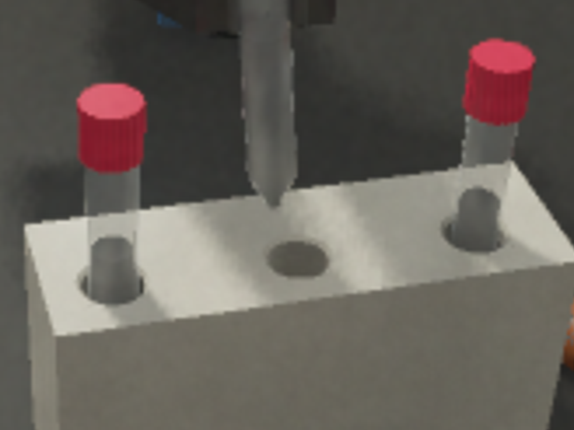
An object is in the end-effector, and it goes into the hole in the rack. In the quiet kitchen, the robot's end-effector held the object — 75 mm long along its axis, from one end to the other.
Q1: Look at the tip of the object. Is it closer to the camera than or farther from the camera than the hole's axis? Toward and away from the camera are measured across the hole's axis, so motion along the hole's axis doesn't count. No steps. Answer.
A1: Farther

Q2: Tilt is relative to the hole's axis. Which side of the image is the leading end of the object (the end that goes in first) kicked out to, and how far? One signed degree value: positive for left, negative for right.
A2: -5°

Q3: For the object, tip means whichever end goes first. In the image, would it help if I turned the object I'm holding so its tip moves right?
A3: No
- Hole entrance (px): [298, 256]
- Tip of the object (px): [273, 208]
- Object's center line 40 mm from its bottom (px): [264, 37]
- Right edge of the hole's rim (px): [329, 258]
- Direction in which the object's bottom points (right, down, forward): [0.07, 0.78, 0.62]
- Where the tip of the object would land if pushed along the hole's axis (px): [272, 234]
